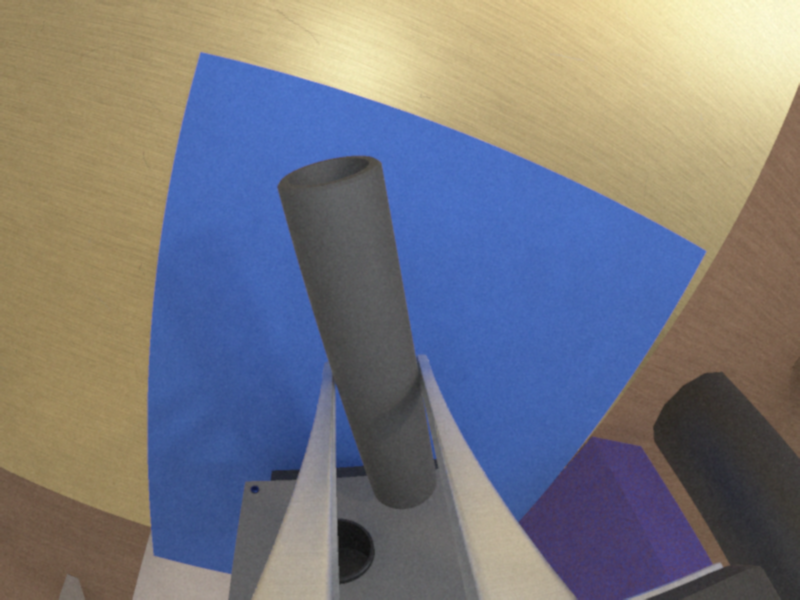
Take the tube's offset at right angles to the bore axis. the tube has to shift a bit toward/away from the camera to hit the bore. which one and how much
toward, 24 mm
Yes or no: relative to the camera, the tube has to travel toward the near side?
Yes
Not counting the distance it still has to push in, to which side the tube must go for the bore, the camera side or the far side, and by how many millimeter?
To the camera side, 24 mm.
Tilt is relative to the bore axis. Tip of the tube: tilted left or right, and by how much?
Right by 8°
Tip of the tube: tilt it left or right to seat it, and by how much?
Left by 8°
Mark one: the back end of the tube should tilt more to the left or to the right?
right
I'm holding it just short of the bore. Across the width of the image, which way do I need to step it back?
To the left.
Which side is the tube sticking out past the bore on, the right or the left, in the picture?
right
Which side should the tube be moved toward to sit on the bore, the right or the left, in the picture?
left
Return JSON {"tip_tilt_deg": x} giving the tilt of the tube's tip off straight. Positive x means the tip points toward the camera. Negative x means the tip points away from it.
{"tip_tilt_deg": -2}
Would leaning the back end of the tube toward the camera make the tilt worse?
Yes
